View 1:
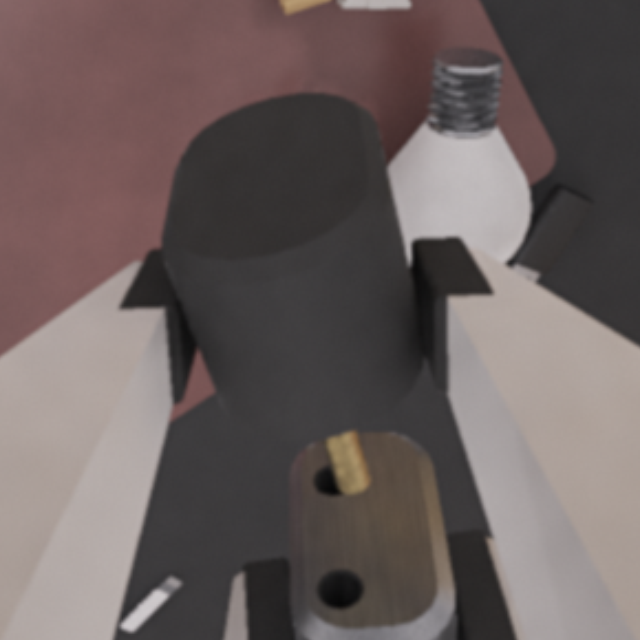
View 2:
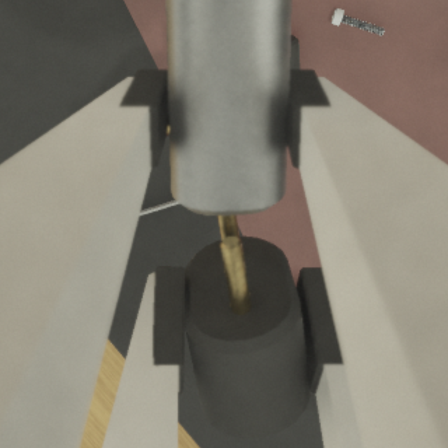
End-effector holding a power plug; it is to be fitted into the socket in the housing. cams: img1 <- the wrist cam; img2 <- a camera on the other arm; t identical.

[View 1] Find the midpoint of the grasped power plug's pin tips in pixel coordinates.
[350, 431]
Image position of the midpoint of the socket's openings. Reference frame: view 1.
[336, 531]
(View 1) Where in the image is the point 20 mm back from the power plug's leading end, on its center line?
[316, 318]
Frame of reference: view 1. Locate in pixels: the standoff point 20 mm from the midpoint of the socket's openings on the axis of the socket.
[324, 426]
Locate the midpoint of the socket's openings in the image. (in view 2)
[244, 175]
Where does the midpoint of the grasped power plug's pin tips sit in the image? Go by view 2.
[227, 216]
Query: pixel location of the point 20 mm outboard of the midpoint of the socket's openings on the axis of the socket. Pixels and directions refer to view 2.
[243, 260]
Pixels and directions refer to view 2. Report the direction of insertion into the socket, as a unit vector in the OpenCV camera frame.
[0.00, -0.96, -0.29]
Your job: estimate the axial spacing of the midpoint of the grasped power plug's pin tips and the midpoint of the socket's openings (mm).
12.9
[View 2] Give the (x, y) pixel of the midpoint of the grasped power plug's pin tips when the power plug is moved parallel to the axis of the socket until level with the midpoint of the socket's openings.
[227, 163]
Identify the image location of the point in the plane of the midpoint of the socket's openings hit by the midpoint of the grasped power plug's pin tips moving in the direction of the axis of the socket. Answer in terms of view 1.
[357, 496]
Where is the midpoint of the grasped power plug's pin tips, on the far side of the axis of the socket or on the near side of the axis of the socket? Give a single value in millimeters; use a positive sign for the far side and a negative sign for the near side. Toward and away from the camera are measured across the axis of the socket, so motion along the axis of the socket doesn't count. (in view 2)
5.7
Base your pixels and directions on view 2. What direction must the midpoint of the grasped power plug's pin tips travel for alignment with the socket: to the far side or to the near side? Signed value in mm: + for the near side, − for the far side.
5.7
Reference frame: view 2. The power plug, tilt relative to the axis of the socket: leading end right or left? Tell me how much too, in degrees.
8 degrees left
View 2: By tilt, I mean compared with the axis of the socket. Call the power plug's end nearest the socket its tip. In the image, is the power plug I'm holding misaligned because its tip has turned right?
No
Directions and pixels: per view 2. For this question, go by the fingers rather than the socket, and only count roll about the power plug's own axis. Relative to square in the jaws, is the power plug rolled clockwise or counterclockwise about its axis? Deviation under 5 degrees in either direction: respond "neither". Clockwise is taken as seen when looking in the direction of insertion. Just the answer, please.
neither
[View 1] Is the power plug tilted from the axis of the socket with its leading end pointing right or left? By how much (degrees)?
8 degrees right
